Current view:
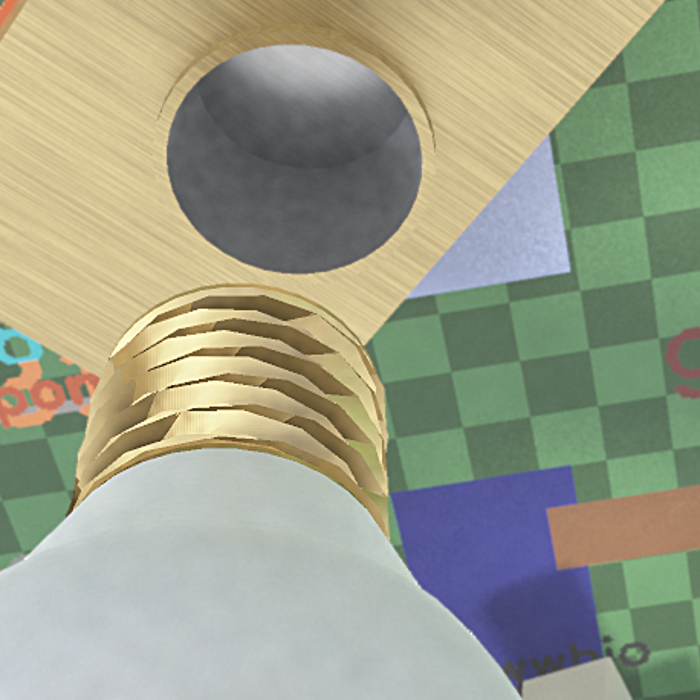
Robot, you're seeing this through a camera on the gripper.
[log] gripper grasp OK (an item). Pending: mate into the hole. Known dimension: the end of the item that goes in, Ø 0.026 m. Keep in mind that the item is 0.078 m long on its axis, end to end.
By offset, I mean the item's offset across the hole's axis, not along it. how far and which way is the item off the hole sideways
2.0 mm left
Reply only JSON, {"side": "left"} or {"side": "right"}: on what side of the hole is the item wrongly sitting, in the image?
{"side": "left"}
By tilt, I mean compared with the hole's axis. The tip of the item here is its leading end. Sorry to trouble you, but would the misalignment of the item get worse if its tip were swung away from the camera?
Yes
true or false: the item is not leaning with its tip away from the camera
false
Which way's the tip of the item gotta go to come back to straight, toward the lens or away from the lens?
Toward
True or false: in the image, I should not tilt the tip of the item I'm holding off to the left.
True
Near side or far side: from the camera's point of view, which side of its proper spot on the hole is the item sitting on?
Far side
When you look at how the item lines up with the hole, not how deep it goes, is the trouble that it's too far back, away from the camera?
Yes
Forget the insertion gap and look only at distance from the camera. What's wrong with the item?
Too far from the camera.
